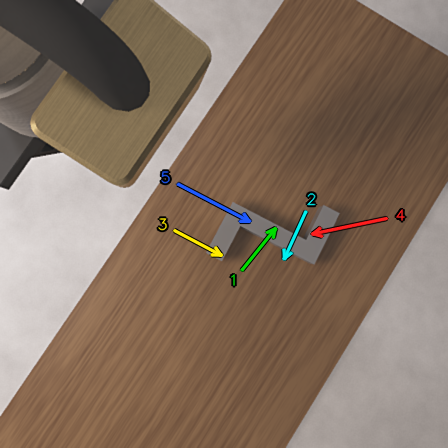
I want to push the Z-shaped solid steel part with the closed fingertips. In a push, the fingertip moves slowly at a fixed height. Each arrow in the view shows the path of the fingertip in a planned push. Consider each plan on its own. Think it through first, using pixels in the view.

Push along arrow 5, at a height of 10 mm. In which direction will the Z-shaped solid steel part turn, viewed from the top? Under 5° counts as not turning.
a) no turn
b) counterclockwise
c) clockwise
Center of mass: [271, 233]
Path: [178, 184] to [249, 221]
The line of the push goes through the center of mass.
That leaves almost no lever to turn it.
Answer: a

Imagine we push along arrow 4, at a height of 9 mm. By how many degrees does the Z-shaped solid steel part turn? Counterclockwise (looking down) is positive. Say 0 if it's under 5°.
Center of mass: [271, 233]
Path: [386, 218] to [312, 233]
Looking along the push, its line passes 8 mm left of the center of mass.
The fingertip meets that side 39° from head-on, so it slides along it, and the force ends up near the center of mass.
Answer: 0
